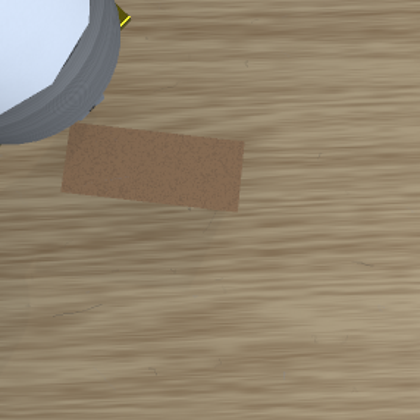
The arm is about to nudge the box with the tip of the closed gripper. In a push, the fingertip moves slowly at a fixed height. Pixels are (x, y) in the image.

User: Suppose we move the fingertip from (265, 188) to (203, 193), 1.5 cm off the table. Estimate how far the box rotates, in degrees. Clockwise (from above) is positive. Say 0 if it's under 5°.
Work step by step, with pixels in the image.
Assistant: In the image, it goes mostly left.
The center of mass is at (156, 169).
The push's line passes below the center of mass.
Pushing left, below the center of mass, turns it clockwise.
Answer: 19
